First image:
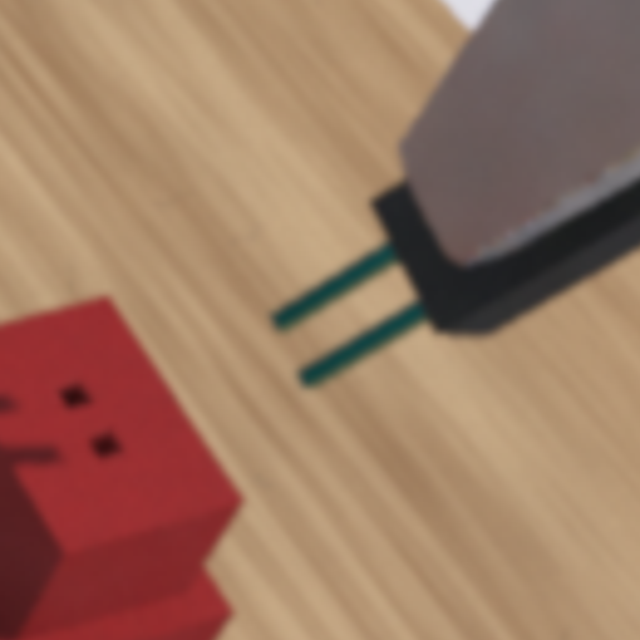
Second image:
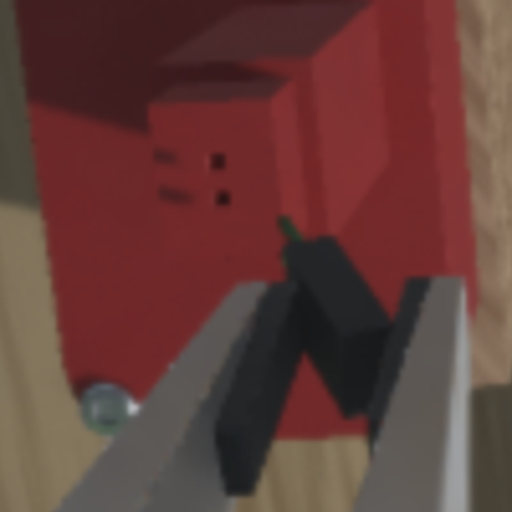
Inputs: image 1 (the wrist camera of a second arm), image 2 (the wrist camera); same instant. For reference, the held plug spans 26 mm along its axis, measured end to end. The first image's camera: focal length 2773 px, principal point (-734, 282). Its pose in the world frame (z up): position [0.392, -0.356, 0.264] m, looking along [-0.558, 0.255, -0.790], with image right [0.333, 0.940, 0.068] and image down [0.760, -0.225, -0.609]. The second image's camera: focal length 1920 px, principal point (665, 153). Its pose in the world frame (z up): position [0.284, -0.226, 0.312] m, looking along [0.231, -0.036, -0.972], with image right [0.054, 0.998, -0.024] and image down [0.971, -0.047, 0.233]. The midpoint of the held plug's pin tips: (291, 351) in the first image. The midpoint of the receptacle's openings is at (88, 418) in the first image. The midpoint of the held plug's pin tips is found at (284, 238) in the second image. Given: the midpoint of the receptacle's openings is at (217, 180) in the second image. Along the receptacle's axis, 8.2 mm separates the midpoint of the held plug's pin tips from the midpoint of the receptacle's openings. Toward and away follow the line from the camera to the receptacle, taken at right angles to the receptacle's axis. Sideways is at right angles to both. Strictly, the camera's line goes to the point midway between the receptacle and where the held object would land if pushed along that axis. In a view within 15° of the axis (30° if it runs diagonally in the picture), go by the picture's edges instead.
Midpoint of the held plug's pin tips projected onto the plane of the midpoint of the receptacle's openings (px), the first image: (238, 437)
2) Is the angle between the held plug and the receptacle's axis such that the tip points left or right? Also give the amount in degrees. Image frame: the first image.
Left, 24.2°
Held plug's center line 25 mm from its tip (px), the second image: (365, 365)
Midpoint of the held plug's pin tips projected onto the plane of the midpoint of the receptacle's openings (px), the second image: (303, 214)
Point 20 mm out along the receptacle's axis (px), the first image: (207, 192)
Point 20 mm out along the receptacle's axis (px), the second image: (157, 239)
